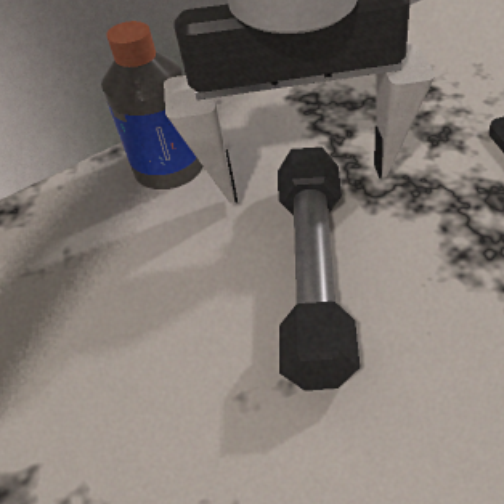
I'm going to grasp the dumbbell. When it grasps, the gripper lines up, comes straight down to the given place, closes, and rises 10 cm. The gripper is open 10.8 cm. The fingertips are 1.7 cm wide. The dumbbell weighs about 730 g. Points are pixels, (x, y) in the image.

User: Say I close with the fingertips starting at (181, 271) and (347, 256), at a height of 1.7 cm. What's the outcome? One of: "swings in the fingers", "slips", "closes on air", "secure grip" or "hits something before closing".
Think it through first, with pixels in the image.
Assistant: Way in: clear.
The fingers overlap it by 1.4 cm from their tips.
Width at the pads: 2.3 cm
Once gripped, the pads press on it head-on.
Weight: about 730 g
Center of mass: (313, 255), 0.2 cm horizontally from the middle of where it's gripped
The pads can hold that.
Answer: secure grip
